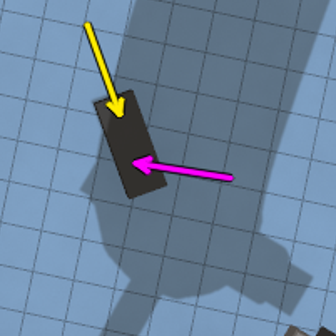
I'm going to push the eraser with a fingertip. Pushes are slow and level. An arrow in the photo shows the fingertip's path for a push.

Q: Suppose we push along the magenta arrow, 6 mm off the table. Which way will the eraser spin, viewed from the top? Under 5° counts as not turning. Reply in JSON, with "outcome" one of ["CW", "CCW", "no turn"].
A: {"outcome": "CW"}
